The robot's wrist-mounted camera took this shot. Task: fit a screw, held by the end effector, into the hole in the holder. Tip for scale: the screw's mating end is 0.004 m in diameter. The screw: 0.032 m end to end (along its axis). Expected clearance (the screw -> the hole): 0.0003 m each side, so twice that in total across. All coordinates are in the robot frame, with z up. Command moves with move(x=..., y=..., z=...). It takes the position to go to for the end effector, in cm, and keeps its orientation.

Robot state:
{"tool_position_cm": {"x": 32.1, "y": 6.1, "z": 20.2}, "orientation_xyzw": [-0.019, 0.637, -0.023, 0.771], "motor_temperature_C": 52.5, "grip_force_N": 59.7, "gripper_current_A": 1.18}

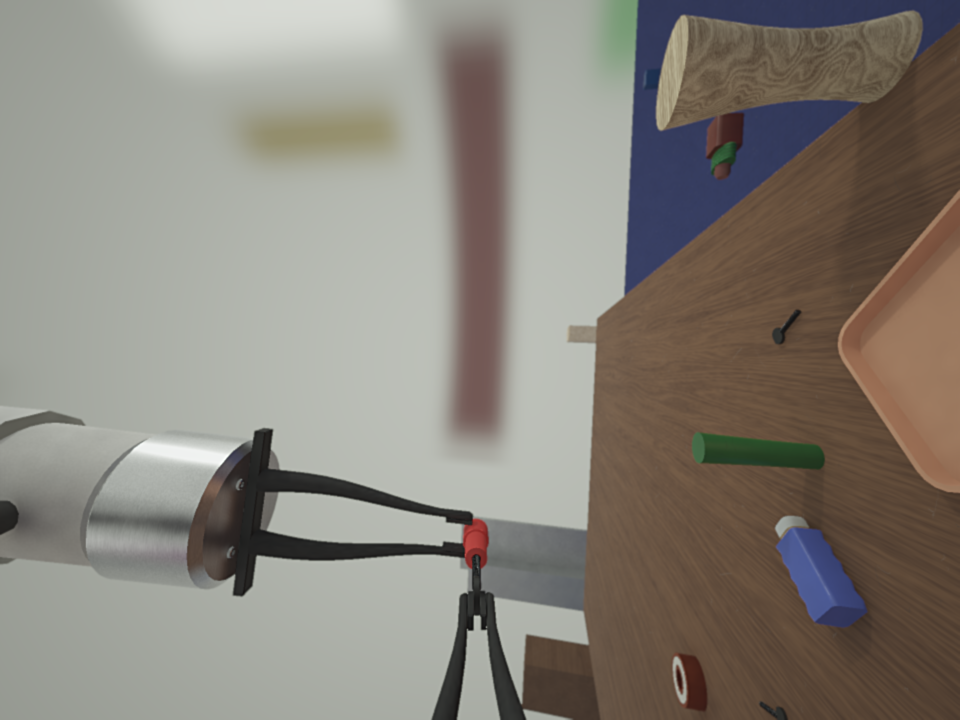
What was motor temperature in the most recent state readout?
52.5 C
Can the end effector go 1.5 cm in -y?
move(x=32.1, y=4.6, z=20.2)
